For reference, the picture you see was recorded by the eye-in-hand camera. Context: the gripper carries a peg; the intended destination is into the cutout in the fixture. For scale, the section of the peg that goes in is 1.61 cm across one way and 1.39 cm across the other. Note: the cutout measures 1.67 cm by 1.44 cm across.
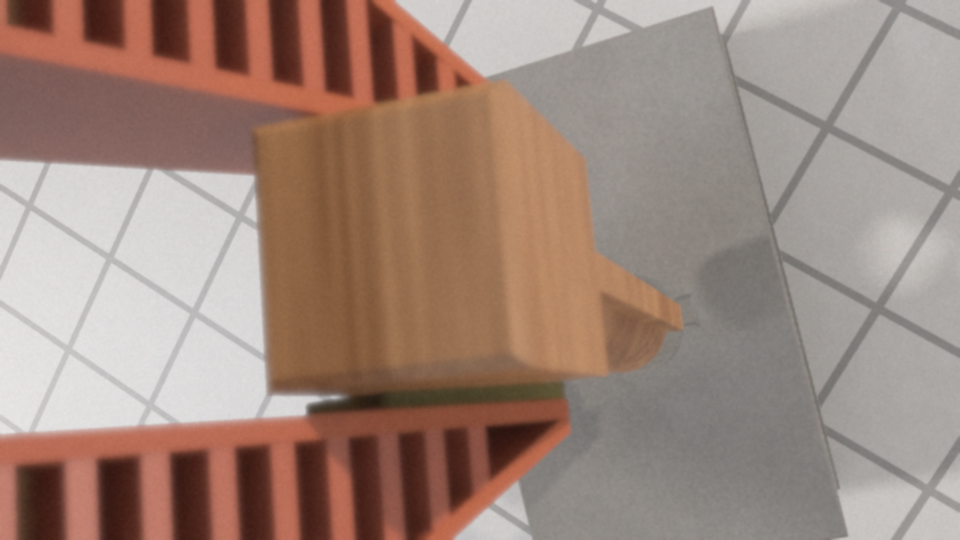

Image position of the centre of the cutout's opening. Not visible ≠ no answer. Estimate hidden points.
(633, 324)
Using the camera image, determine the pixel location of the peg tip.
(618, 325)
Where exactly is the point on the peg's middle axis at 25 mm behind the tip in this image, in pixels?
(580, 311)
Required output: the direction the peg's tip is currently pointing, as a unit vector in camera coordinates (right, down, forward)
[0.31, 0.12, 0.94]
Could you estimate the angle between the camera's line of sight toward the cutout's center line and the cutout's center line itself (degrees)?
11 deg
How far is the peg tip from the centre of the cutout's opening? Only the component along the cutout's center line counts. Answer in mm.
Can't tell exactly from nearly end-on: roughly 9 to 27 mm. A look from the side would settle it.
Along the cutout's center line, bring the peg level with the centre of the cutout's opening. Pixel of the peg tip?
(631, 316)
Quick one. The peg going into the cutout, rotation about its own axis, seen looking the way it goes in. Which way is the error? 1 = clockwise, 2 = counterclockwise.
1
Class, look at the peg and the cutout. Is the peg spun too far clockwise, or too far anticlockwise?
clockwise
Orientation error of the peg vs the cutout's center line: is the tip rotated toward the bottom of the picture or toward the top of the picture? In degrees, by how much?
Down, 10 deg
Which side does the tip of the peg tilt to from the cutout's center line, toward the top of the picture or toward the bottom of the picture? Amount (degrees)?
Down, 10 deg
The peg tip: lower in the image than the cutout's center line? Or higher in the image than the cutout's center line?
Higher
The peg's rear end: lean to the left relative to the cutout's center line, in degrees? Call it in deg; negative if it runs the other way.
2
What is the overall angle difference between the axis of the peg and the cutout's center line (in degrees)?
11 deg
